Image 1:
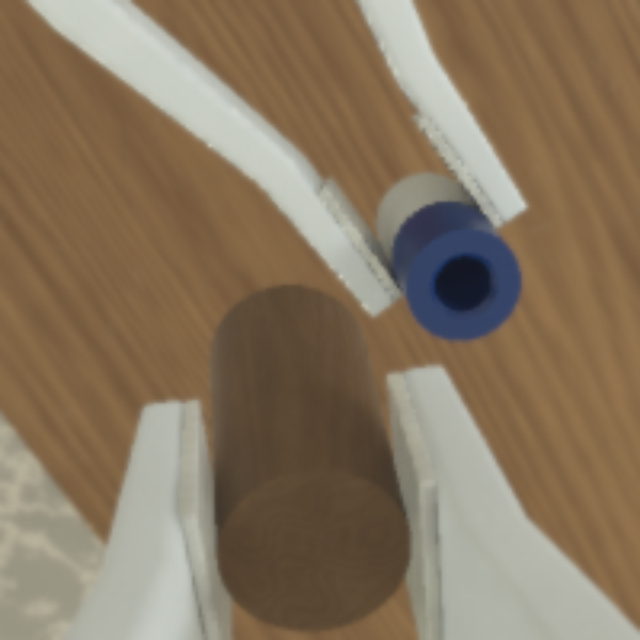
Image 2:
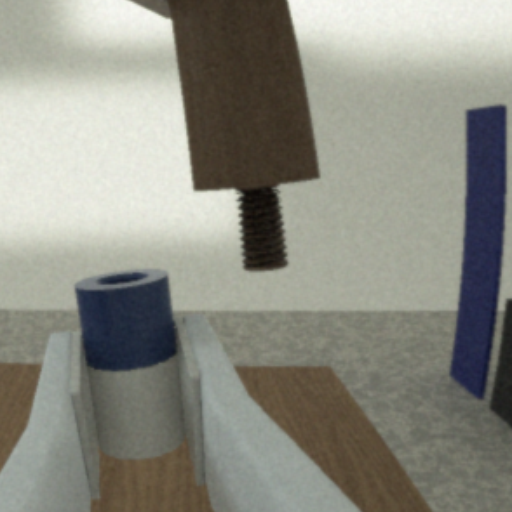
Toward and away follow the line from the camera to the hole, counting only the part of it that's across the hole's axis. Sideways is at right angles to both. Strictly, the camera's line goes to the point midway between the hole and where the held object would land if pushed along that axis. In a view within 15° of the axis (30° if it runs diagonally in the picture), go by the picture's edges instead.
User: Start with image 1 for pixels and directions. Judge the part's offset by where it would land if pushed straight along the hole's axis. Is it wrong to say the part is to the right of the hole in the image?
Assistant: Yes
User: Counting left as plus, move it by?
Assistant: -27 mm
